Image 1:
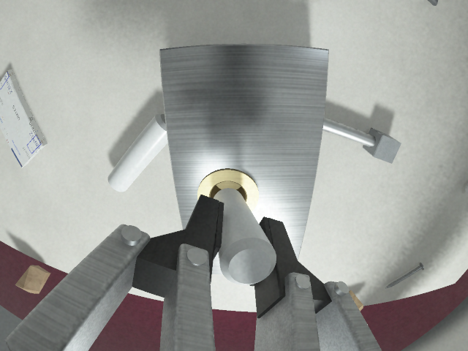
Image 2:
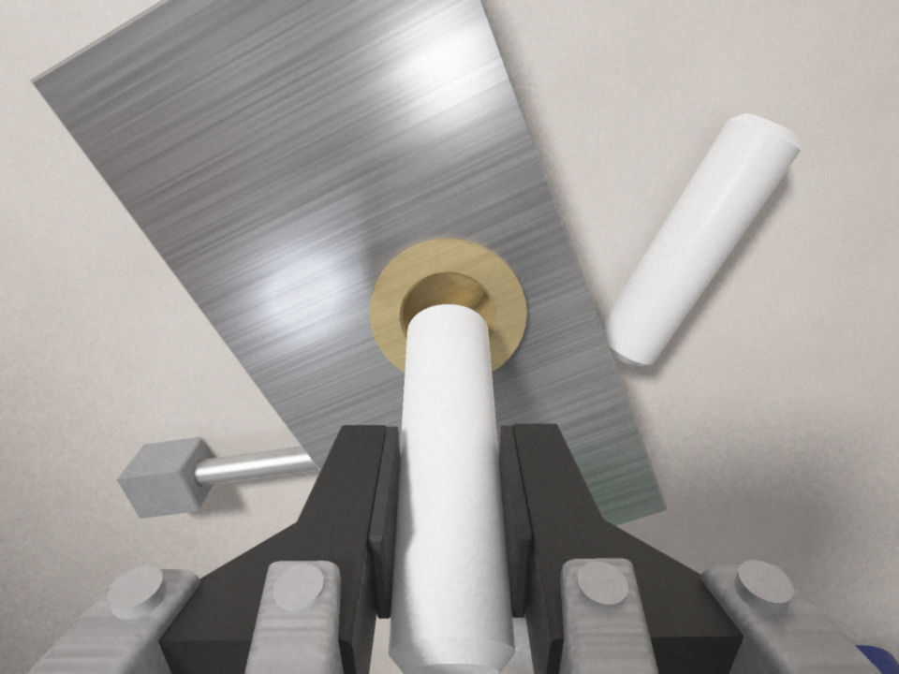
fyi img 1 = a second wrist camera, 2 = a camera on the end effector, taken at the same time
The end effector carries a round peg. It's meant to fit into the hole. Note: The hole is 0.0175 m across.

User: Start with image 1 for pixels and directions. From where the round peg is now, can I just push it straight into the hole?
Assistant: Not yet. Tilt the round peg's rear end 6° to the left and 18° further from the camera, pivoting on its tip. Then guide it straight in.
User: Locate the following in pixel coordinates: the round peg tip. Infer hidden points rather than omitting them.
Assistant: (227, 202)
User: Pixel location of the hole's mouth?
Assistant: (228, 197)
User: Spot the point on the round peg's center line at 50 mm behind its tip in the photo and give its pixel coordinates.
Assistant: (246, 256)
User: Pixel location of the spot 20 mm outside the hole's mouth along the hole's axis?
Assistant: (226, 224)
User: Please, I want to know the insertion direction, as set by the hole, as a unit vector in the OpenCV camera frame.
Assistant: [0.00, -0.46, 0.89]
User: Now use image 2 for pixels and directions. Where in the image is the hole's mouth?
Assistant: (448, 317)
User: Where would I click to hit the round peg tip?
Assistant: (447, 325)
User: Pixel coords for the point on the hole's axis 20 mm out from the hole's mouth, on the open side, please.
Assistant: (448, 372)
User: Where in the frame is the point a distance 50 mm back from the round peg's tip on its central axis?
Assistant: (451, 623)
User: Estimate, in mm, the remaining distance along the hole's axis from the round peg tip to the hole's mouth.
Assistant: 4 mm
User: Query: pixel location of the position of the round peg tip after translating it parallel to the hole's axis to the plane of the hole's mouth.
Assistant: (447, 317)
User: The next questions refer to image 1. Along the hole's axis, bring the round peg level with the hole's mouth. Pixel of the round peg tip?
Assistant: (228, 197)
